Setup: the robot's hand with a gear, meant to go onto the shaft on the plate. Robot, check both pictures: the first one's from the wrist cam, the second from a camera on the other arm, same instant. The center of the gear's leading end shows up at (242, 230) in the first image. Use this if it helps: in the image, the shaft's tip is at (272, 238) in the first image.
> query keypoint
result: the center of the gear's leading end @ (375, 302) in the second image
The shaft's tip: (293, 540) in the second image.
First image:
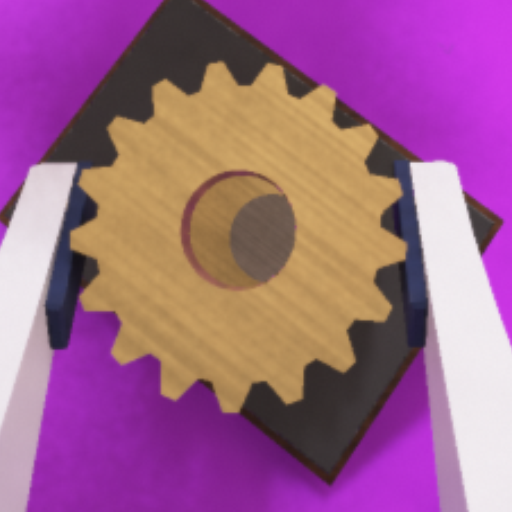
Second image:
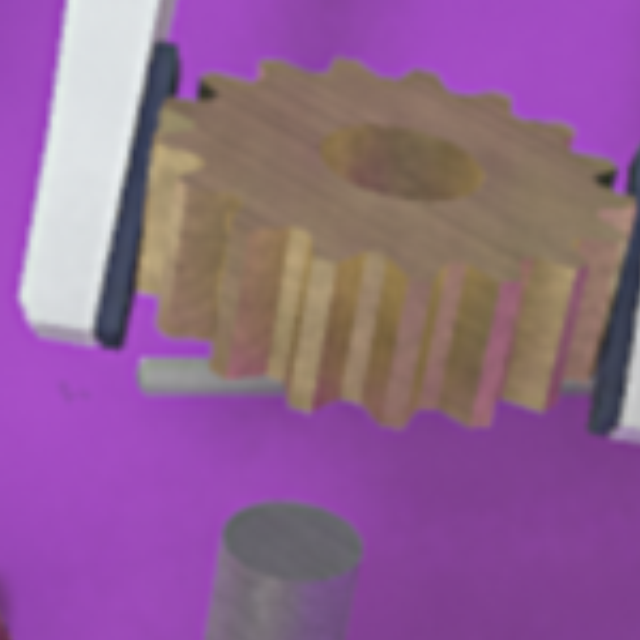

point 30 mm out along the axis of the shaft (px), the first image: (267, 240)
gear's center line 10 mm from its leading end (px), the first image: (239, 229)
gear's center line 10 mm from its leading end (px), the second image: (398, 182)
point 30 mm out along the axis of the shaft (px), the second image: (353, 202)
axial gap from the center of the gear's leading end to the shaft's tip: 22.8 mm
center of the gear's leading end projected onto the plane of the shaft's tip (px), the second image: (328, 553)
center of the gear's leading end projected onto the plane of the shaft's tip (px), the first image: (249, 230)
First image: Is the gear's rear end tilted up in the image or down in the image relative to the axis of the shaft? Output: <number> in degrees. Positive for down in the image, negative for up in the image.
-1
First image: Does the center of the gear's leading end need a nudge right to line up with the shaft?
yes
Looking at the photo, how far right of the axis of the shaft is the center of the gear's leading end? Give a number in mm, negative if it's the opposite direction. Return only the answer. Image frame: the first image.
-2.8
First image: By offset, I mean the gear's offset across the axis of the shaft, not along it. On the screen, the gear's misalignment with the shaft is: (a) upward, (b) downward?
(a) upward
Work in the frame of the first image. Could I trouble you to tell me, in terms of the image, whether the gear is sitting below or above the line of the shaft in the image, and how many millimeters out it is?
Above, 1.0 mm
